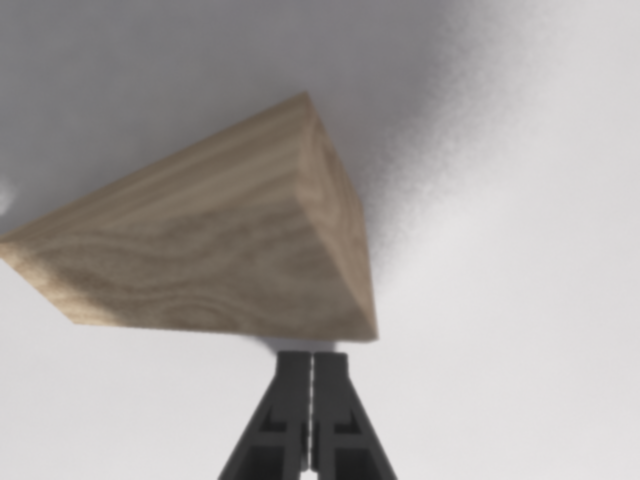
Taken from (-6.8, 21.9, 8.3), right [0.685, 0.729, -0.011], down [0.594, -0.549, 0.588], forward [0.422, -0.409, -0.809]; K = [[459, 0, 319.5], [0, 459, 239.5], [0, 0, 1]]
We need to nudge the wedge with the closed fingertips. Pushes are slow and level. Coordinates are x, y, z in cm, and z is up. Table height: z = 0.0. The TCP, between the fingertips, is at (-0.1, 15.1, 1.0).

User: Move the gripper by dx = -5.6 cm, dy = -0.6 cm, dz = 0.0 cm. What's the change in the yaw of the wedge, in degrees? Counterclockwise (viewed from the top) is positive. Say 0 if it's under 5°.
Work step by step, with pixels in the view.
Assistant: The push goes from (311, 377) to (101, 262).
In the view, it goes mostly left.
The center of mass is at (203, 239). Projected to the push's height, it's at (206, 231).
The push's line passes below the center of mass.
Pushing left, below the center of mass, turns it clockwise.
Answer: -40

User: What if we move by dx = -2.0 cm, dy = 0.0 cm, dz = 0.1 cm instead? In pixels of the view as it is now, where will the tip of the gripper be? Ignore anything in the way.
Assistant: (251, 339)

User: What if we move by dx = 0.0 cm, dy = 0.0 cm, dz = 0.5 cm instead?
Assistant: (311, 396)
